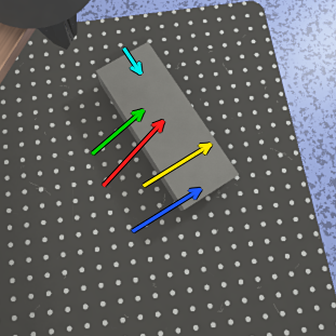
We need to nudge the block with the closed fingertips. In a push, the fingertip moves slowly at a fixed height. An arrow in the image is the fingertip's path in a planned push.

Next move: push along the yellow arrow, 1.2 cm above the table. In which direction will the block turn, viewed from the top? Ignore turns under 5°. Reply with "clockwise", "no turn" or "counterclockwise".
counterclockwise
